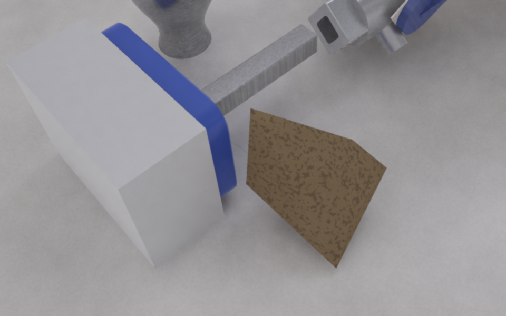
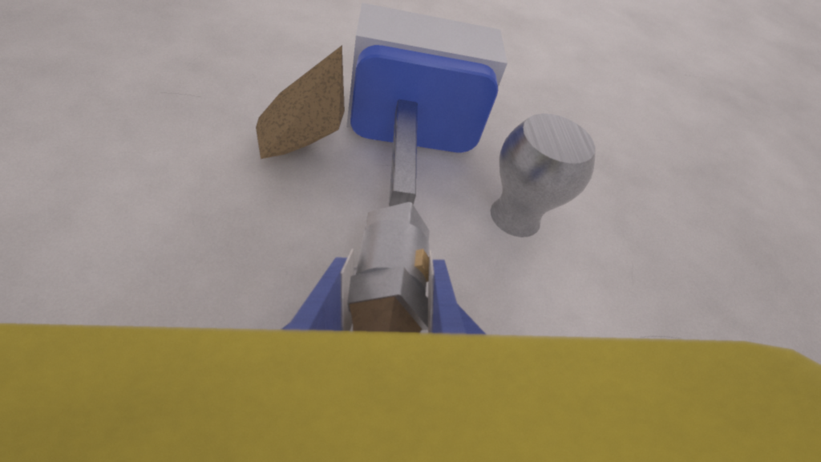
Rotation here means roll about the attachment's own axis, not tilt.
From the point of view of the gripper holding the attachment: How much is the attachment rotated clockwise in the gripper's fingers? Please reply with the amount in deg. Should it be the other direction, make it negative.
-25
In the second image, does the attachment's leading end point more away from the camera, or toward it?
Away
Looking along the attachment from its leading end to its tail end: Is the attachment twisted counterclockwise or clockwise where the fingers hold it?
Clockwise
